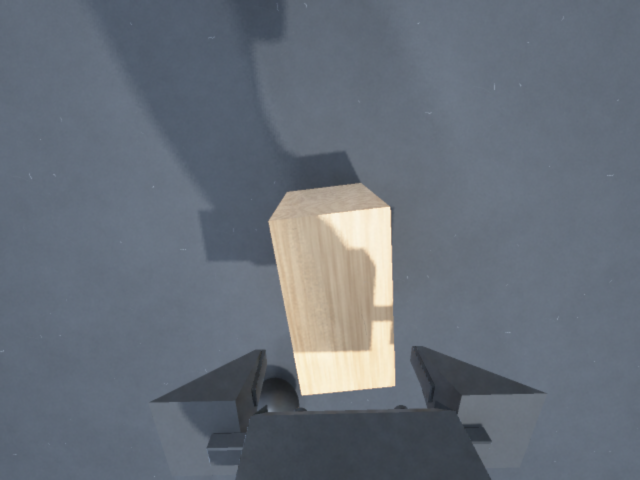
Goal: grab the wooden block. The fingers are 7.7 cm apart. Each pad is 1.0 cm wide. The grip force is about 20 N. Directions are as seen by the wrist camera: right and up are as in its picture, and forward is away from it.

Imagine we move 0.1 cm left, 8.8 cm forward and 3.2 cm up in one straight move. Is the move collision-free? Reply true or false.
false

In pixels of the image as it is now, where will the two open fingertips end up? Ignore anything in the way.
(285, 274) and (374, 273)
